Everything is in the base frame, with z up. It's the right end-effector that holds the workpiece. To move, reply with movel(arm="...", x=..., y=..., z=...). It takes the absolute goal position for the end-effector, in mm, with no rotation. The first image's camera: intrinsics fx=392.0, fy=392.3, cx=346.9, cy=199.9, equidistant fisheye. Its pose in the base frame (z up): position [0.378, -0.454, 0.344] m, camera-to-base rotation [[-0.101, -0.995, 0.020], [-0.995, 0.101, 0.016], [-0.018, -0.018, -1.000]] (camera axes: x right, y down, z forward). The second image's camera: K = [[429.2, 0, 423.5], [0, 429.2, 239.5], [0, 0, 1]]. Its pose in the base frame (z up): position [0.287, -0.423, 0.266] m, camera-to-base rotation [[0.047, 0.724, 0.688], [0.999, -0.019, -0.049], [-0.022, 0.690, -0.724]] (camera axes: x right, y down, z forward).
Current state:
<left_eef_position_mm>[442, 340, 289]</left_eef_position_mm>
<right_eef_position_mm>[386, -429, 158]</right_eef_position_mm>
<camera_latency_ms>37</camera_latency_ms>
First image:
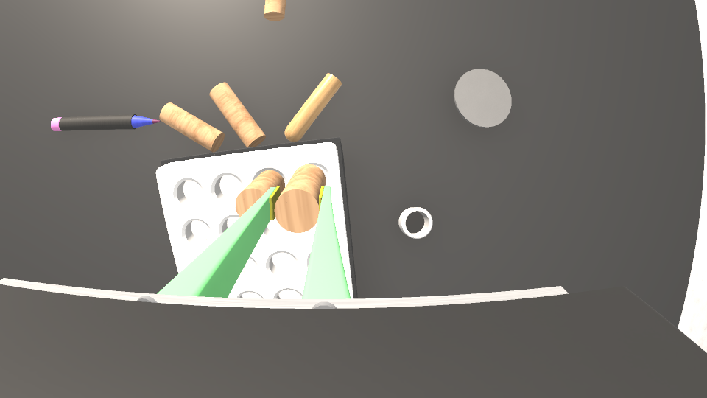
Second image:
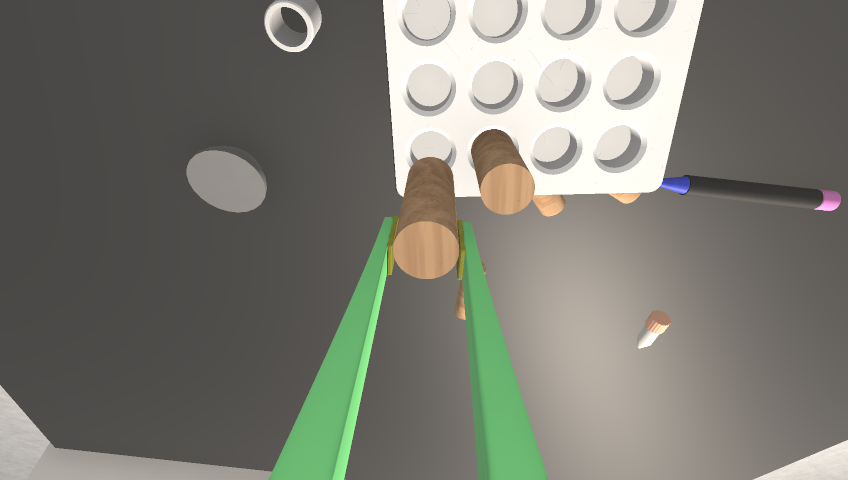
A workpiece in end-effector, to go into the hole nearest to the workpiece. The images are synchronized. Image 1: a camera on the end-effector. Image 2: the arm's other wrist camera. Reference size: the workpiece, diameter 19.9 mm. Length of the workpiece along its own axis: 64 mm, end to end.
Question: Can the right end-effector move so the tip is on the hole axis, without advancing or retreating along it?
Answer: movel(arm="right", x=381, y=-429, z=157)
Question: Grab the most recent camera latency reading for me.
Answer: 37 ms
